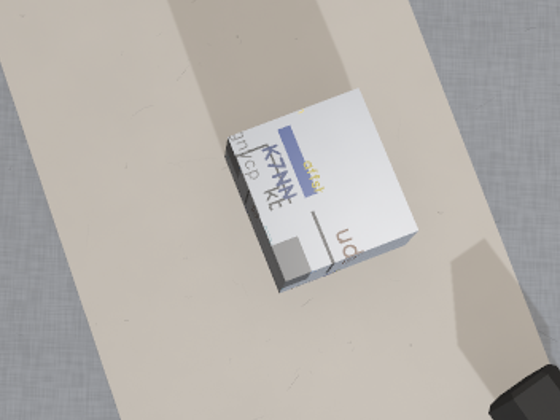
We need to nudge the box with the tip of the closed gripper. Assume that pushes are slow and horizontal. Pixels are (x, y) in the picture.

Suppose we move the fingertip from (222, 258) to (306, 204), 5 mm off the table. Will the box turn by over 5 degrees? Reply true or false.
false
